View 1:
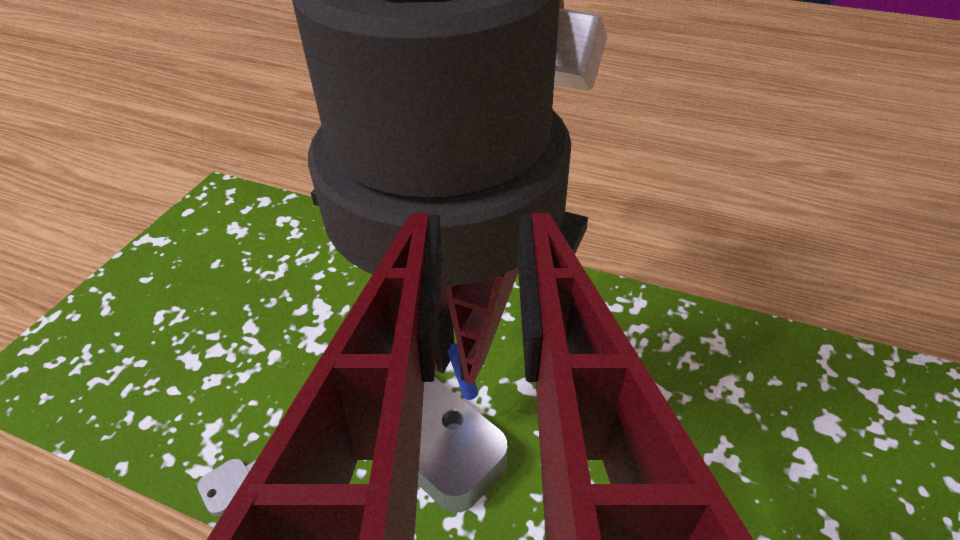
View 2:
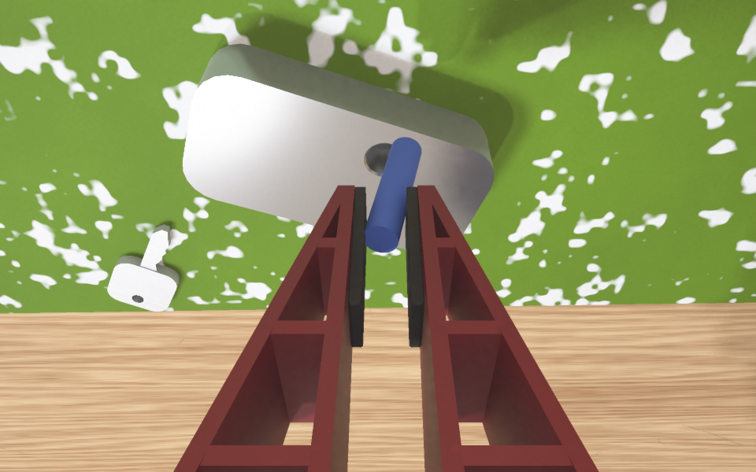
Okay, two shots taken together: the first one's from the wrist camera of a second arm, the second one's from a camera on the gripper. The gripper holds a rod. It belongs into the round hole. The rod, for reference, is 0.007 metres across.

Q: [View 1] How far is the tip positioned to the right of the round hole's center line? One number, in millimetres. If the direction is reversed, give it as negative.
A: 9.0
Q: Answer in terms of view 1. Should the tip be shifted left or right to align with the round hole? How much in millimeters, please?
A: Left, 9.0 mm
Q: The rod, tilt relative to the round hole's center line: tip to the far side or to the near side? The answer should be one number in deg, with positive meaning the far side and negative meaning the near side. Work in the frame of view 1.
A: -4.8
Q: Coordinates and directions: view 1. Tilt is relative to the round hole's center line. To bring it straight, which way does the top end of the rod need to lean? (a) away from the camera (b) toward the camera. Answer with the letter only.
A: b
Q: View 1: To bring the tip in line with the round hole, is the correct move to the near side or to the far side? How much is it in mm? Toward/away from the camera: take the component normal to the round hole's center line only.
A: Near side, 6.1 mm
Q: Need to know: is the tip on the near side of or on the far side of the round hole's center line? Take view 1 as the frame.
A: Far side
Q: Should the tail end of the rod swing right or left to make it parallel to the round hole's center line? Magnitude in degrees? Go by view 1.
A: Right, 9.9°
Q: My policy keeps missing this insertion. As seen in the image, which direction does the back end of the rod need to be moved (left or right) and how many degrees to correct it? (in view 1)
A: Right, 9.9 degrees
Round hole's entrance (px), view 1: (452, 419)
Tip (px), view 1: (470, 393)
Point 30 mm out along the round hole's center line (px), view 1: (448, 380)
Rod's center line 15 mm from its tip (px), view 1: (463, 372)
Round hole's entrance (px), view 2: (384, 160)
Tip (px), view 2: (406, 150)
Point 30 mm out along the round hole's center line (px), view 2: (384, 243)
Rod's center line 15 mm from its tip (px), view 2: (394, 191)
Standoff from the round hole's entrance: 9.7 mm
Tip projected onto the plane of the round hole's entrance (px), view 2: (405, 126)
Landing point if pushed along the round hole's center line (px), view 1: (471, 405)
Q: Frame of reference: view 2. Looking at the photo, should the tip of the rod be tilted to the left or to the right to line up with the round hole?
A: To the left.
